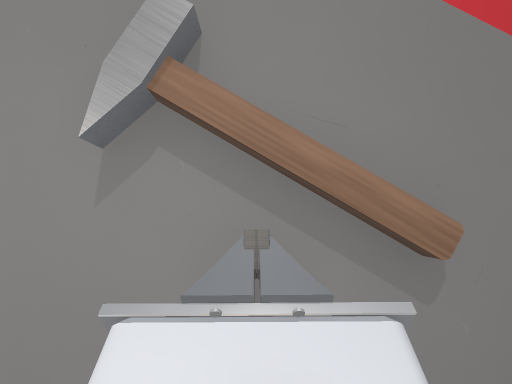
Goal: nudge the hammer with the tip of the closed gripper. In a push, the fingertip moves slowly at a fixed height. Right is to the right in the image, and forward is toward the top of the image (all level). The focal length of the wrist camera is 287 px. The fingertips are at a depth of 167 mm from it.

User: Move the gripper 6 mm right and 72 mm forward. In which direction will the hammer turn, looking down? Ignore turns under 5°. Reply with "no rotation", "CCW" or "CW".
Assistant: CCW
